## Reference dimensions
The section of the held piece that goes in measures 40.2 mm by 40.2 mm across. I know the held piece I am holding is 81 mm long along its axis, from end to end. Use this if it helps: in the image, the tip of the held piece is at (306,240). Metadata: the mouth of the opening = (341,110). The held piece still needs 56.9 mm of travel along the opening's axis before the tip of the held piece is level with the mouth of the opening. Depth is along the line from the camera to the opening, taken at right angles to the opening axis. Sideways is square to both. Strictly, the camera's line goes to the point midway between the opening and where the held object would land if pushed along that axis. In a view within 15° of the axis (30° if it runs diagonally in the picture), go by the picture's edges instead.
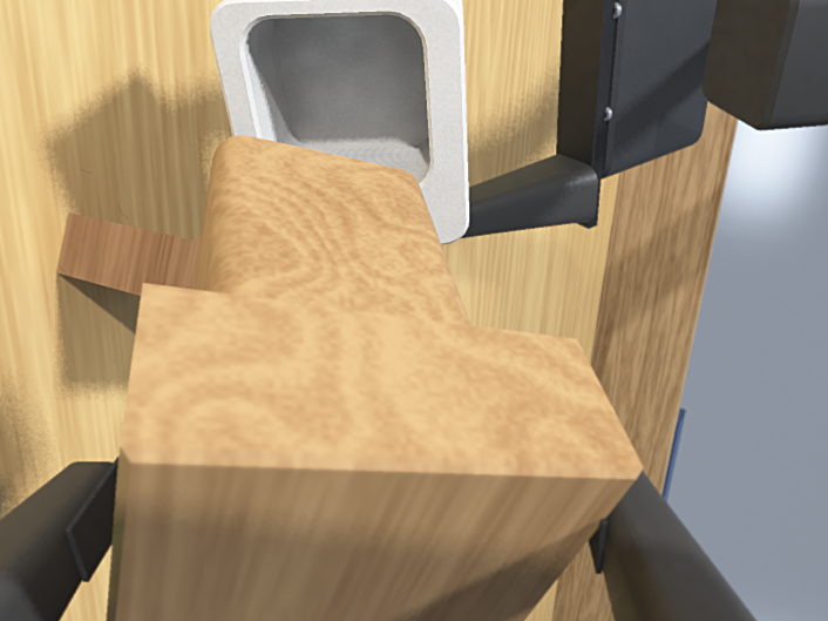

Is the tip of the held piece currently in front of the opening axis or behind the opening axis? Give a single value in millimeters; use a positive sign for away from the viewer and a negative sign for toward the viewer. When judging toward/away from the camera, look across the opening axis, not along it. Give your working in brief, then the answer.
Tip at (306,240), opening at (341,110)
Gap along the axis ≈ 56.9 mm
Pushed straight in, it lands at (342,146)
Its miss has a component of 31.6 px away from the viewer
Scale that way ≈ 3.59 px/mm
Offset = 31.6 / 3.59 = 8.8 mm
Answer: 8.8

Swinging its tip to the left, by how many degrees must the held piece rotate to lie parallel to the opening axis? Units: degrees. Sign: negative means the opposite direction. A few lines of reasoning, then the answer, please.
Tip at (306,240)
50 mm back along its center line: (330,421)
If it were straight, that would be at (249,393)
The difference has a component of 87.9 px to the right
At about 6.68 px/mm, that's 87.9 / 6.68 = 13.2 mm
Its tail end leans asin(13.2 / 50) = 15° that way, so its tip points to the left
Answer: -15

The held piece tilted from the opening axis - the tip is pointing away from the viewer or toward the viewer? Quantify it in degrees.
toward, 2°

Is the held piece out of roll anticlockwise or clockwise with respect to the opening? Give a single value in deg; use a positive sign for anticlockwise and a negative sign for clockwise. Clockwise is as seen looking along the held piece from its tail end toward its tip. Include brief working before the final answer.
Across its tip, its midline runs from (203,223) to (398,255)
Matched to the opening, that would run from (205,255) to (402,226)
So it's rolled about 21° clockwise
Answer: -21

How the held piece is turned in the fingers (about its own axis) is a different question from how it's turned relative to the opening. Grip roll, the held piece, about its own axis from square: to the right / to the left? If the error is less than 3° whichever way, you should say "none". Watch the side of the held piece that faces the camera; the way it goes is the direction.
right

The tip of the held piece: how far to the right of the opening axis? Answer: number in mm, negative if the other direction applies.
3.5

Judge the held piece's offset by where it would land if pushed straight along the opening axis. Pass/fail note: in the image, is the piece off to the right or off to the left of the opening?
Off to the right

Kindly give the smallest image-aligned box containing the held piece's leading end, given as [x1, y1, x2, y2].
[191, 128, 427, 325]

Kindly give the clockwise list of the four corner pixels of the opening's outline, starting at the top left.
(237,20), (421,14), (431,189), (272,194)

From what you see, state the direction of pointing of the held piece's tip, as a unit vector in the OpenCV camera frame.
[-0.24, -0.68, 0.69]

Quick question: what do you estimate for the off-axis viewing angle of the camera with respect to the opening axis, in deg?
19°
